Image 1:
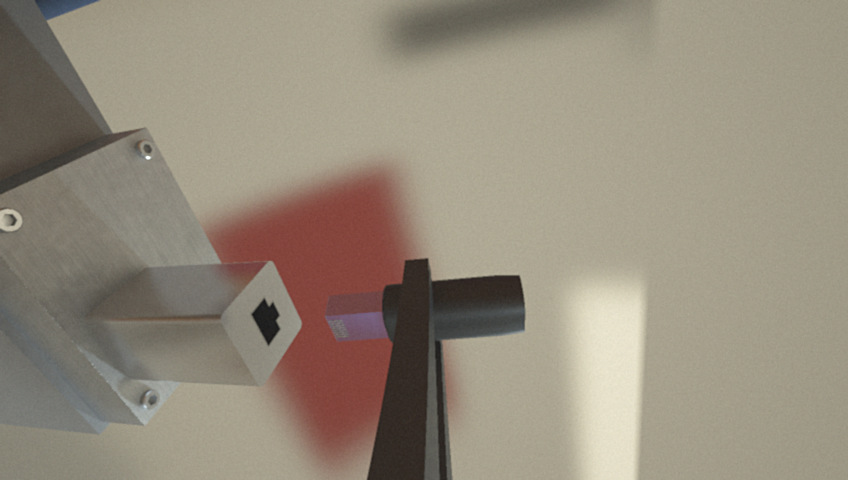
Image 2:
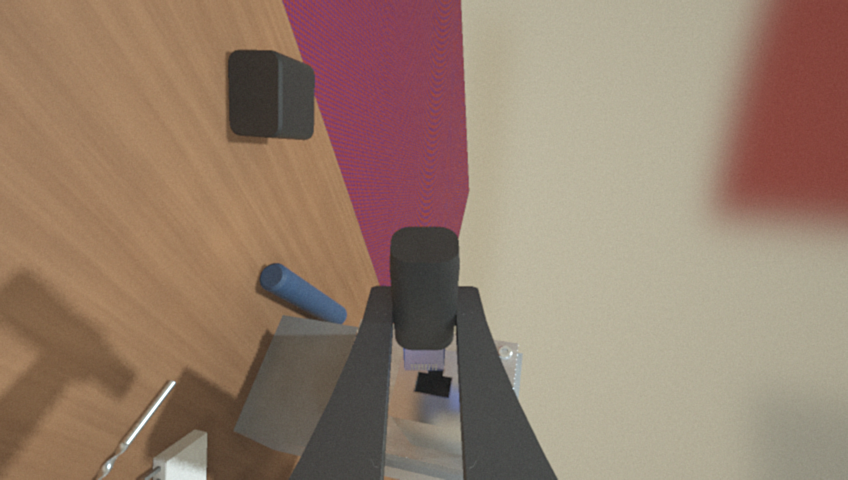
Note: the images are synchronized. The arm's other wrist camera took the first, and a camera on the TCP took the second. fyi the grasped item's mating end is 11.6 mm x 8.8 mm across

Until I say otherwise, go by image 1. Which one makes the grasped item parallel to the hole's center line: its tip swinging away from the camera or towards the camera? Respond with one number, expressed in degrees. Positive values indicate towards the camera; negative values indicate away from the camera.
-12

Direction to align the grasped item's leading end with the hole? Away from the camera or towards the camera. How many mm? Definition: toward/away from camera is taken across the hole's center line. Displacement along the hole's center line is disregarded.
0 mm

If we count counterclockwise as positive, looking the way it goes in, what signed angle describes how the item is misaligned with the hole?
13°
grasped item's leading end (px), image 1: [332, 318]
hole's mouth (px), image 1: [266, 322]
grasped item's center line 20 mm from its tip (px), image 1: [407, 312]
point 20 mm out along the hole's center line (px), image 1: [329, 321]
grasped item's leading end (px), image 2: [424, 360]
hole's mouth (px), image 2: [433, 384]
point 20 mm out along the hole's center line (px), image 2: [426, 364]
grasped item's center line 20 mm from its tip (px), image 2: [424, 321]
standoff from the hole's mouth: 21 mm
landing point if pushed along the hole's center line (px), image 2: [431, 382]
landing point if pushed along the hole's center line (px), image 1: [266, 319]

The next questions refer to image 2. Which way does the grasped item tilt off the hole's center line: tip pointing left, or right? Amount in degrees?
10° left

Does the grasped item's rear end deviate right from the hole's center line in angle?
yes
